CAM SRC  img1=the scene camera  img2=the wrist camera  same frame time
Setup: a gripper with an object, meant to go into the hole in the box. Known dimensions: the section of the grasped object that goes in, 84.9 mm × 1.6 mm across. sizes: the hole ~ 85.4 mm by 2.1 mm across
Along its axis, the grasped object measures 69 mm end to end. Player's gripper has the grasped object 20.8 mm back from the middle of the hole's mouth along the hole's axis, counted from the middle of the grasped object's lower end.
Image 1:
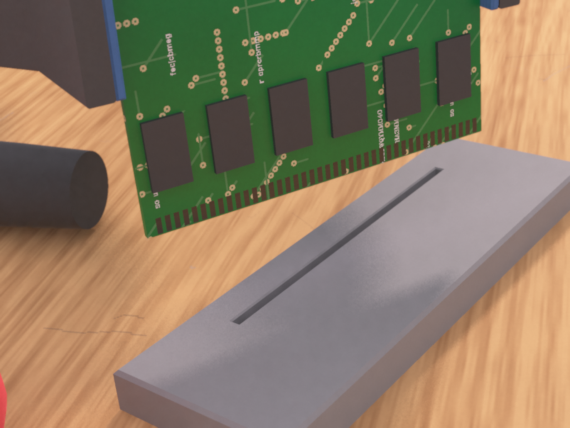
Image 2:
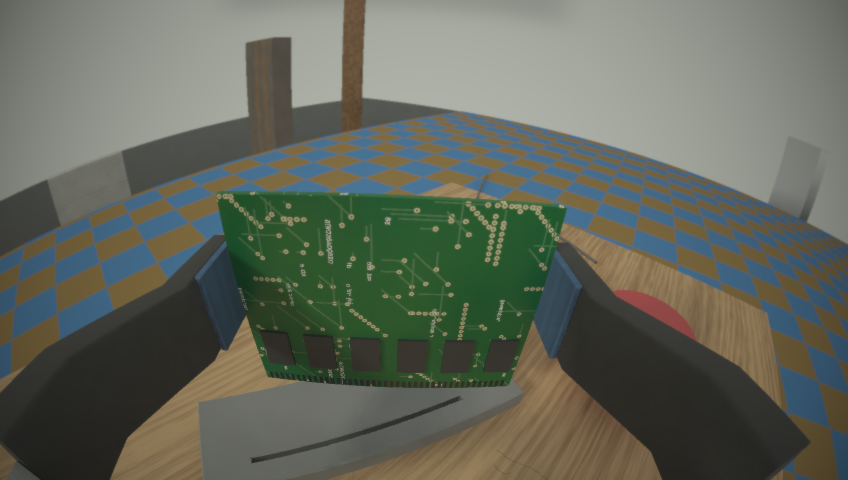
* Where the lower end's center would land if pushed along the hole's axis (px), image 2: (388, 416)
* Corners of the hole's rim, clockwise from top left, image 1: (236, 317), (432, 169), (439, 171), (243, 319)
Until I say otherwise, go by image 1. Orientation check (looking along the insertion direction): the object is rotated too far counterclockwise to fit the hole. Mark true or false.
False
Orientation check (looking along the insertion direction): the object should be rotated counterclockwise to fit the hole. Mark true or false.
True
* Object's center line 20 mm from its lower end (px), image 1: (317, 95)
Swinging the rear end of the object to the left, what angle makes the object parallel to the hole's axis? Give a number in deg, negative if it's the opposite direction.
-0.9
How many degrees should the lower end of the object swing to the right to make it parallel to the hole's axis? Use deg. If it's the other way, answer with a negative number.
-0.9
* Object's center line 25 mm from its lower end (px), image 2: (386, 336)
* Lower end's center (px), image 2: (387, 385)
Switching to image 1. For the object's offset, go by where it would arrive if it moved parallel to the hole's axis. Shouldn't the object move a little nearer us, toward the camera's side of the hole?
No
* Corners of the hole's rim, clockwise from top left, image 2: (254, 457), (456, 396), (458, 400), (255, 461)
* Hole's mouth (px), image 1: (349, 236)
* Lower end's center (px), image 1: (325, 180)
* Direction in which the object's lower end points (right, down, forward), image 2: [-0.07, 0.86, 0.51]
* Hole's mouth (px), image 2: (361, 432)
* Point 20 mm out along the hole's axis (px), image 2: (356, 404)
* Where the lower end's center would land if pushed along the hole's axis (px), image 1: (330, 261)
